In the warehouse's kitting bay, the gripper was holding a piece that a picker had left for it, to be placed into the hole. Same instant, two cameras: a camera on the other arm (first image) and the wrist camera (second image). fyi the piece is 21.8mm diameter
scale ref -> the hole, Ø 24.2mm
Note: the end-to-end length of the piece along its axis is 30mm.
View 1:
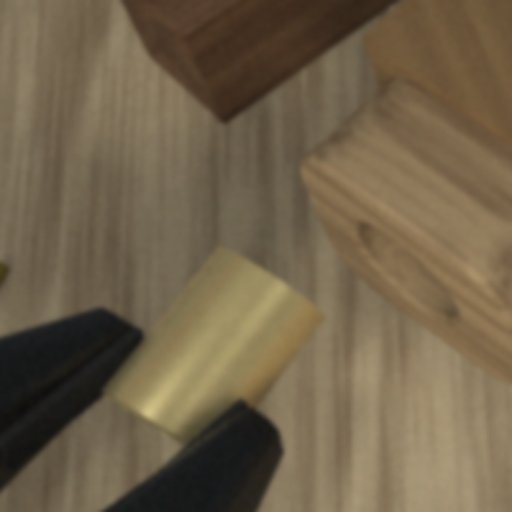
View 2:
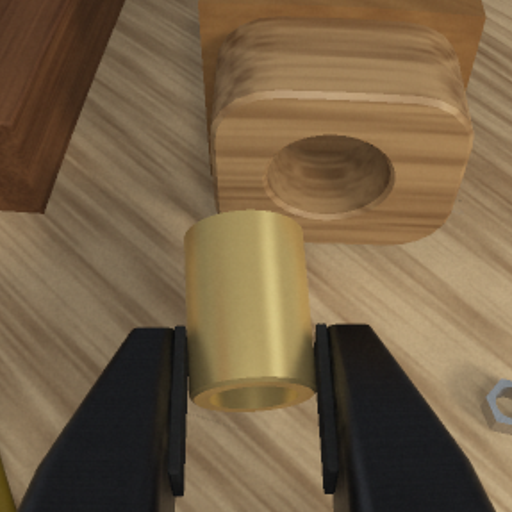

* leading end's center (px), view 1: (272, 282)
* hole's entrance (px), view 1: (404, 273)
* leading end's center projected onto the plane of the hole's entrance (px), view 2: (246, 174)
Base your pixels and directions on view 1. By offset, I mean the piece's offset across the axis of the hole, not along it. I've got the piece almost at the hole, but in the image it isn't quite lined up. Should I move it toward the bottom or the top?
bottom
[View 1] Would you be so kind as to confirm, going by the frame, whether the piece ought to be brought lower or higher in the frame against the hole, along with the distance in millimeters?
Lower, 15 mm
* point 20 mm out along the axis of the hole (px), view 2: (331, 264)
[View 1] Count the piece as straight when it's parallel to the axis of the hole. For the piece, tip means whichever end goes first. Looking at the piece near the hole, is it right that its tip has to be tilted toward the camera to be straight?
No
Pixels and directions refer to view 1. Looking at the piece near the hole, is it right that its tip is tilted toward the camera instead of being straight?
Yes
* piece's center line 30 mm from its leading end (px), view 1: (157, 429)
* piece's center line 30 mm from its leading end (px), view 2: (253, 397)
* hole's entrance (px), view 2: (329, 180)
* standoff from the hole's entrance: 15 mm
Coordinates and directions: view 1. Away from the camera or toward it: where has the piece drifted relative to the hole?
Away from it
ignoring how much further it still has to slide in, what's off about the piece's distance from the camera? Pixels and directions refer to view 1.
it's too far
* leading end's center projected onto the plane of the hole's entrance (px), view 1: (337, 222)
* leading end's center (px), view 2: (243, 238)
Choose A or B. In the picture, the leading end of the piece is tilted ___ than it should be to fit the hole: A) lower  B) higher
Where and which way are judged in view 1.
B
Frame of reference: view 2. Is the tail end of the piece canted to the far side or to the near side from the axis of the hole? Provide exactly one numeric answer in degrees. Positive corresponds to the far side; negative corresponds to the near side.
10
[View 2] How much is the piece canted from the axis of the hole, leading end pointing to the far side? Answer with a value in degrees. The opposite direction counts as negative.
-10
